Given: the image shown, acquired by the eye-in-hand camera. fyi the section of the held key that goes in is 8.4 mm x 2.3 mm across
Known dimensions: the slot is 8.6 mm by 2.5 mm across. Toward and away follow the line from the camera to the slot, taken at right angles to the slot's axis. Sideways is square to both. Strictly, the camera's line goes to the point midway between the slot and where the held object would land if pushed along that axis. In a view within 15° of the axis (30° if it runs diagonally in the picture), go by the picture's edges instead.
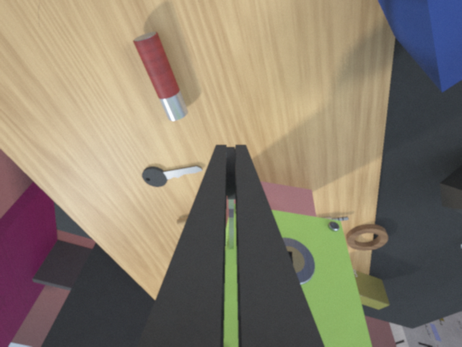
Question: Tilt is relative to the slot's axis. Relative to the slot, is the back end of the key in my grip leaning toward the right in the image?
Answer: No
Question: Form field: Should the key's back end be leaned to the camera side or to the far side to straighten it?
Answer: The back end should be leaned 7° to the camera side.
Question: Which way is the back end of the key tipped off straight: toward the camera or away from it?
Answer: The back end is tipped away from the camera.
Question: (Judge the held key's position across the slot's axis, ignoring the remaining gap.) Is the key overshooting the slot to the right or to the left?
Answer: left
